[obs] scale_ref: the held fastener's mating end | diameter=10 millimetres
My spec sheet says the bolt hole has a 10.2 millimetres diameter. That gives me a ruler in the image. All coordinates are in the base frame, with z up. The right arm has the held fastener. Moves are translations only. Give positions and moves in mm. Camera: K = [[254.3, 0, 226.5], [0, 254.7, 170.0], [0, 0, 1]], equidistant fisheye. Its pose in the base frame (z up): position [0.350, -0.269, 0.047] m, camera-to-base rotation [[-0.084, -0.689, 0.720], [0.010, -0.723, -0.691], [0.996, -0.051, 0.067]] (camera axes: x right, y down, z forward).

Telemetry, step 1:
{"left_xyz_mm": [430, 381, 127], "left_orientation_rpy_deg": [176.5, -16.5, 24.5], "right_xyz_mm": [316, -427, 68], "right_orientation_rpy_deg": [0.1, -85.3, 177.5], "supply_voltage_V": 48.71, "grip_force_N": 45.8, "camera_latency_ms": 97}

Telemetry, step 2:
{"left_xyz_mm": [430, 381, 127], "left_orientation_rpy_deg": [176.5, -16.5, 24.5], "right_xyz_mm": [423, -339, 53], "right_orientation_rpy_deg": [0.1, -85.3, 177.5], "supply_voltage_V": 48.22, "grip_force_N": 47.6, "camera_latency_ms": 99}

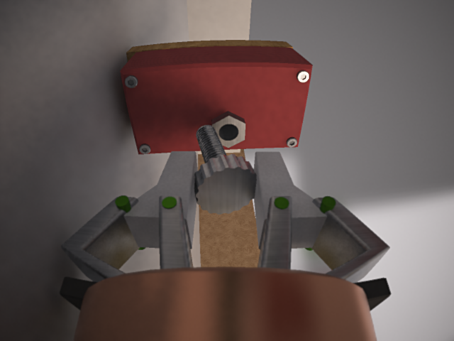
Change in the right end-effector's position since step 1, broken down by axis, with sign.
[107, 88, -15]
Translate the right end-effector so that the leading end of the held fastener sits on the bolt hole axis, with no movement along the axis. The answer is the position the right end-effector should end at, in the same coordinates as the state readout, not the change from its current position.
[423, -342, 65]
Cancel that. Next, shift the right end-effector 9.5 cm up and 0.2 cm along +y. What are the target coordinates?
[423, -337, 148]
